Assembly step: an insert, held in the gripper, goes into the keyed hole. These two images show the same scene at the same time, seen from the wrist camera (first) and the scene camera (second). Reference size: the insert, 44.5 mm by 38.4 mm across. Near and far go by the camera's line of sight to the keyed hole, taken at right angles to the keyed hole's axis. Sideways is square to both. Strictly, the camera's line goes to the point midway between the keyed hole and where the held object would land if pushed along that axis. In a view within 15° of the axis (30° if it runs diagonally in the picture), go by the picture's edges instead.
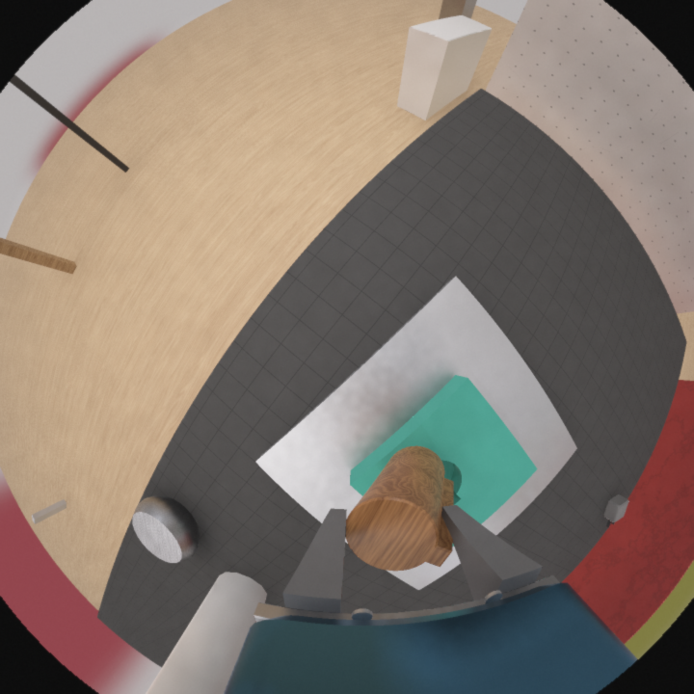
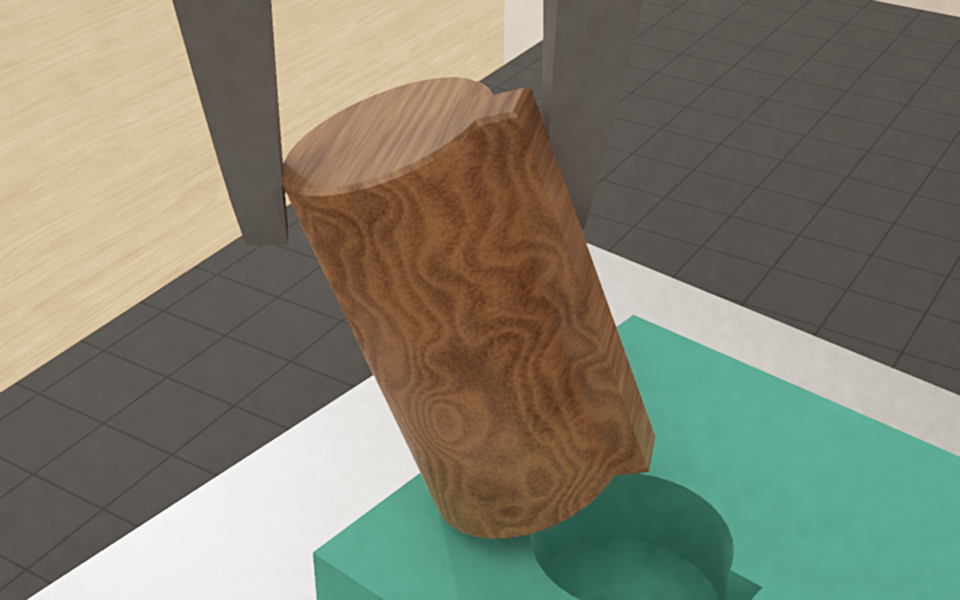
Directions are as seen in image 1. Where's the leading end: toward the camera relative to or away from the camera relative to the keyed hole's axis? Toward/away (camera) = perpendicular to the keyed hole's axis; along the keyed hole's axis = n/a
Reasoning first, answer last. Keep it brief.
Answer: Image 1: leading end at [415, 473], keyed hole at [436, 484]
Image 2: leading end at [528, 471], keyed hole at [631, 538]
Let g be the gap along the axis, d the offset away from image 1's camera, and s the offset to the right in image 1
s ≈ -8.6 mm
In image 1 it looks -14.2 mm out along the axis: 0.55 g + 0.83 d + 0.03 s = -14.2
In image 2 it looks 10.6 mm out along the axis: 0.73 g - 0.48 d + 0.49 s = 10.6
Solving: g = 6.4 mm, d = -21.1 mm
=> Toward
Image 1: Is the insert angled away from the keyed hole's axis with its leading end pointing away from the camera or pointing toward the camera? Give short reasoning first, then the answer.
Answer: Leading end at [415, 473]
50 mm back along its center line: [401, 508]
If it were straight, that would be at [436, 515]
The difference has a component of 17.8 px toward the camera
At about 1.55 px/mm, that's 17.8 / 1.55 = 11.5 mm
Its rear end leans asin(11.5 / 50) = 13° that way, so its leading end points away from the camera
=> Away
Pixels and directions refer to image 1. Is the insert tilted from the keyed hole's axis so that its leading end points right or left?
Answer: Right
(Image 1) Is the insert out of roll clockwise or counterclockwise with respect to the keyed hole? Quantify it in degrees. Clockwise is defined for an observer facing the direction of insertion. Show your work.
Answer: Across its leading end, its midline runs from [386, 460] to [444, 485]
Matched to the keyed hole, that would run from [394, 449] to [435, 495]
So it's rolled about 26° counterclockwise
=> 26° counterclockwise
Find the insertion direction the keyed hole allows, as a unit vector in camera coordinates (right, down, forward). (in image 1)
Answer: [0.03, 0.02, 1.00]
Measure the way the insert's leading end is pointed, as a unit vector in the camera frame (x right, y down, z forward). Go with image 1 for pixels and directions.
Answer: [0.36, 0.10, 0.93]
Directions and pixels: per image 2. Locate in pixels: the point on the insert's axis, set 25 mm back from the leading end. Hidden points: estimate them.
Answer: [486, 371]
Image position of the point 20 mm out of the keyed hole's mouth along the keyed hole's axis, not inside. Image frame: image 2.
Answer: [639, 457]
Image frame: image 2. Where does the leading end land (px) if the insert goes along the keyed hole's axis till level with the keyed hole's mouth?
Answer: [527, 496]
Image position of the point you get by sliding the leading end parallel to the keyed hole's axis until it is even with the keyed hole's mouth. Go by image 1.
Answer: [413, 469]
